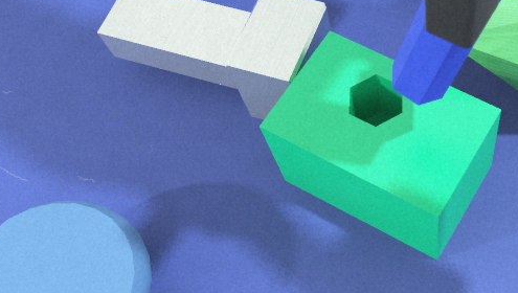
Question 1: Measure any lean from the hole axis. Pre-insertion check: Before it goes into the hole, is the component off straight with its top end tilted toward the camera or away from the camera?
Its top end is tilted 6° away from the camera.

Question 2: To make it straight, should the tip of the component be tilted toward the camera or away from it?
The tip should be tilted 6° away from the camera.

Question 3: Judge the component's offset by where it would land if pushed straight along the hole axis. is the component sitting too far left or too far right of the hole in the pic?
too far right

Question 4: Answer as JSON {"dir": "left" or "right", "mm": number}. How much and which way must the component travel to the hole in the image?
{"dir": "left", "mm": 11.9}

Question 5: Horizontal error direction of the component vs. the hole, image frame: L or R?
R

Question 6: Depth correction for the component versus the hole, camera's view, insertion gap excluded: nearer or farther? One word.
farther

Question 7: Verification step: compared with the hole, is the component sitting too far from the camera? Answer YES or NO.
NO

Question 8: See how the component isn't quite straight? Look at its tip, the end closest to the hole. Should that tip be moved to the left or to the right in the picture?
Right
